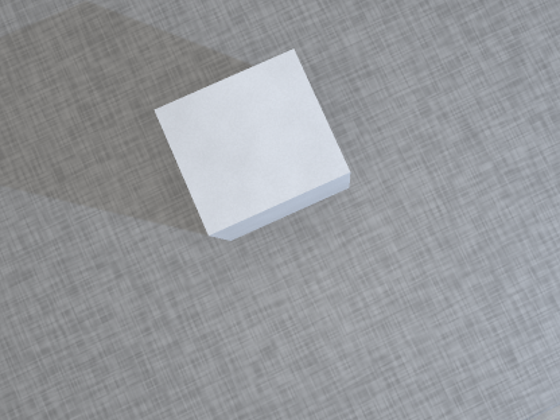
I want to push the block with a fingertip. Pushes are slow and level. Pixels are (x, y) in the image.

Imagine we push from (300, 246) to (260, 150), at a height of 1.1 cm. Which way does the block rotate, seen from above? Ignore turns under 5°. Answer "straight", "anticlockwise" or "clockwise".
straight
